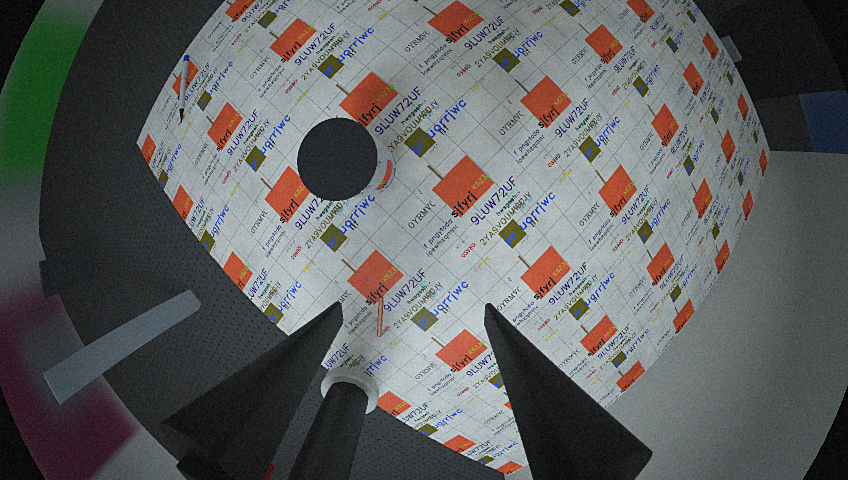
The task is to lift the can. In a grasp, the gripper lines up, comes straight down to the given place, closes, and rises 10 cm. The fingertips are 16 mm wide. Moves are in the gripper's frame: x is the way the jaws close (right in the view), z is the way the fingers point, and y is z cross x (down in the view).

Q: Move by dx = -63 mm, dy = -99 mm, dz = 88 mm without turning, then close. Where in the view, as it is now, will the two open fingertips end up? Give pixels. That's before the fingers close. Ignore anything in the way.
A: (301, 163) and (394, 157)

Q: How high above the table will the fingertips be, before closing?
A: 93 mm

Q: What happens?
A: It's held firmly, and lifts cleanly.

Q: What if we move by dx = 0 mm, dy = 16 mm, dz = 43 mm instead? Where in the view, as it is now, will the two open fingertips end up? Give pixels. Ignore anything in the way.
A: (360, 306) and (472, 307)

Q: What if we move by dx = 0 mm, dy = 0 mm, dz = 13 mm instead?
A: (347, 303) and (480, 305)

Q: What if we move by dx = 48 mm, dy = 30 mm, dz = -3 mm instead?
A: (421, 359) and (550, 352)

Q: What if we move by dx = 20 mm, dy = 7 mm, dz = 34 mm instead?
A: (383, 301) and (502, 300)
